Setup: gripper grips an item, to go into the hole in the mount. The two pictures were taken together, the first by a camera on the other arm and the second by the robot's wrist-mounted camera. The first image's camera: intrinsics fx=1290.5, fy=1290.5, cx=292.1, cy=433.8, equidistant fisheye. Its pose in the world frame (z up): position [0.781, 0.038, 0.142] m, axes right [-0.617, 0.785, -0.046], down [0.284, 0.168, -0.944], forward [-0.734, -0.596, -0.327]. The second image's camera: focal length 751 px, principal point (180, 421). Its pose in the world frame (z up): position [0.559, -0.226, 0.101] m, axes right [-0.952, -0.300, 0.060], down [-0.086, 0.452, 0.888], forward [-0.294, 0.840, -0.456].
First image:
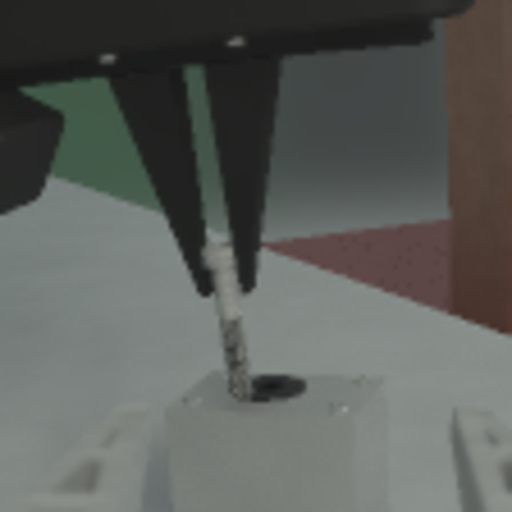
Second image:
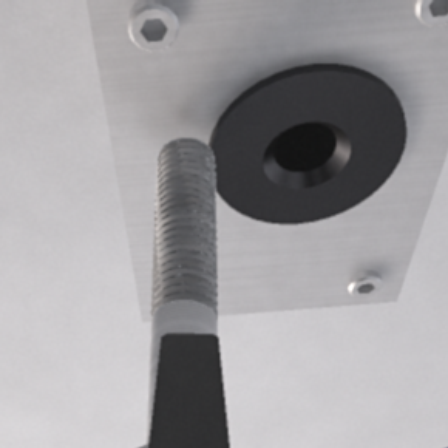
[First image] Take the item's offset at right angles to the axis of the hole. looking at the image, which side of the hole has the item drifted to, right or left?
left
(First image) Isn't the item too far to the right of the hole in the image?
No
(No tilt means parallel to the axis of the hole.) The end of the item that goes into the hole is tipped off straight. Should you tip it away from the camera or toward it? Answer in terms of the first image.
toward
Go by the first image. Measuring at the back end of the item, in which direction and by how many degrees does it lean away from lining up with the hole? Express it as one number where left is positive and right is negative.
+5°
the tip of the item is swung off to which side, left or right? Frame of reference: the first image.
right
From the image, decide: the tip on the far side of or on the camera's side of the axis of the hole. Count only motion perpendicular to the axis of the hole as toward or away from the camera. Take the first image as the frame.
Camera's side
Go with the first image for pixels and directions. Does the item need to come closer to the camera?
No.
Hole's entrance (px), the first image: (267, 385)
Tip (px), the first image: (241, 393)
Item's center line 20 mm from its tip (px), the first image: (230, 320)
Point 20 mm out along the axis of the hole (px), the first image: (263, 313)
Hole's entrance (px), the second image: (306, 156)
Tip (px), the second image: (186, 159)
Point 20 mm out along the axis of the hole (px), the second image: (335, 312)
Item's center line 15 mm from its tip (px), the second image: (184, 271)
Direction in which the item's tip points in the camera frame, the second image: [0.01, -0.86, 0.51]
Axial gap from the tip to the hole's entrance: 1.8 mm
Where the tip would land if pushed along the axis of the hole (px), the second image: (184, 146)
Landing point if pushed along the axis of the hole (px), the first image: (242, 399)
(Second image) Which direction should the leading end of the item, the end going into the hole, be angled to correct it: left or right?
left
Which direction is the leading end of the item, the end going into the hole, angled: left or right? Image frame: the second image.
right
